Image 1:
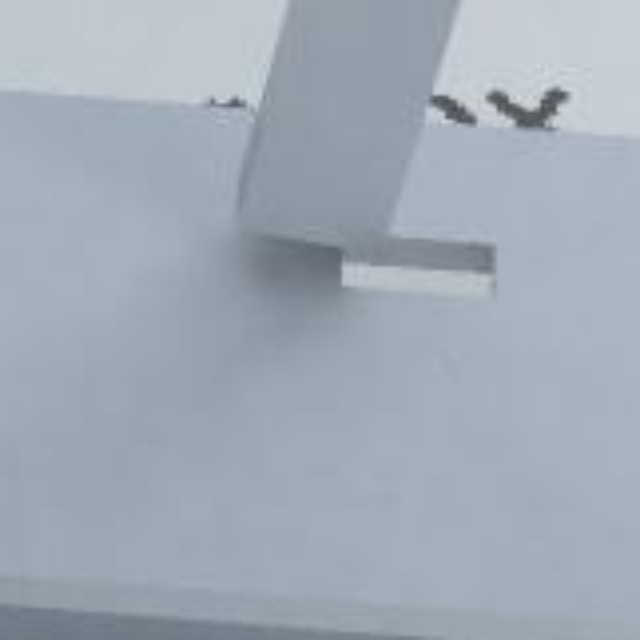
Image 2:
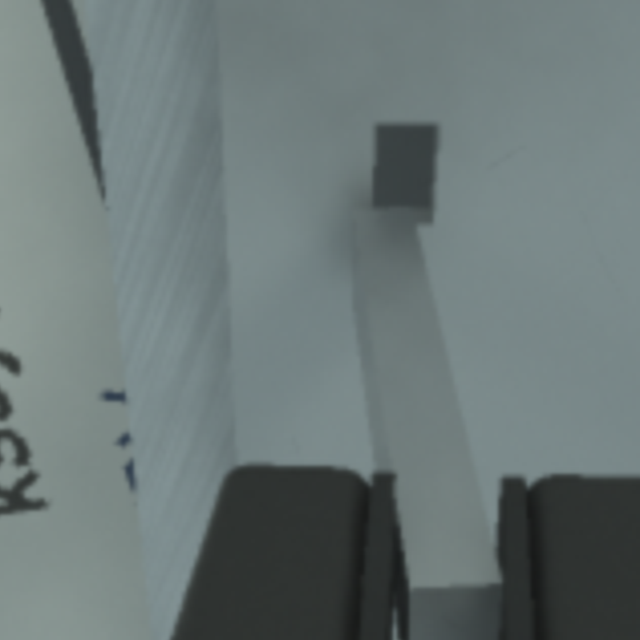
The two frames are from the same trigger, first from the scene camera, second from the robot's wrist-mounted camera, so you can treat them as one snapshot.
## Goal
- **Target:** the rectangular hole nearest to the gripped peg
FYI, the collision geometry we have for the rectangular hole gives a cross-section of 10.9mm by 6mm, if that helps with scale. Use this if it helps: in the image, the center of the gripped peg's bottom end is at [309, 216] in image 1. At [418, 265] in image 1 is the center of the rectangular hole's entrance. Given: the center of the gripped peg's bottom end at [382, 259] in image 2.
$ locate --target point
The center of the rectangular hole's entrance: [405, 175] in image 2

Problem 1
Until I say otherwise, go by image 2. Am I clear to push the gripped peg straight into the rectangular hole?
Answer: No. Tilt the gripped peg's tail end 9° farther from the camera, pivoting on its tip. Shift the gripped peg 3.3 mm right and 7.6 mm closer to the camera. Then guide it straight in.
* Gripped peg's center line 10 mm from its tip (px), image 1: [342, 107]
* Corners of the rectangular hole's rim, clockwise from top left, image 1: [344, 233], [495, 244], [493, 297], [340, 286]
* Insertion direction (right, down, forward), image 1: [-0.03, 0.68, 0.73]
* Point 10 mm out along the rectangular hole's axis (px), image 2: [414, 234]
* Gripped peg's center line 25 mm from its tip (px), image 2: [406, 389]
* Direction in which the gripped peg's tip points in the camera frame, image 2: [-0.10, -0.53, 0.84]
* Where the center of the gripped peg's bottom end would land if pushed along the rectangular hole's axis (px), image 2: [380, 247]
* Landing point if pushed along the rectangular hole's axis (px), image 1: [307, 238]
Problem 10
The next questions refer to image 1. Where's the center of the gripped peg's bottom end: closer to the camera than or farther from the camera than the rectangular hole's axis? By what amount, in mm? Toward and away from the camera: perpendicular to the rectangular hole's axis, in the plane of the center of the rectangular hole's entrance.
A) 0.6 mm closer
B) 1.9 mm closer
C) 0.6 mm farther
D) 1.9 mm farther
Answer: D
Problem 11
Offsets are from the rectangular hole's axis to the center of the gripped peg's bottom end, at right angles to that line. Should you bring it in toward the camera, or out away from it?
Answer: In toward the camera
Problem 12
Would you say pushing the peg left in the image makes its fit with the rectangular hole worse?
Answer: Yes
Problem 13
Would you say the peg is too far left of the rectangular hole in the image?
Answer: Yes
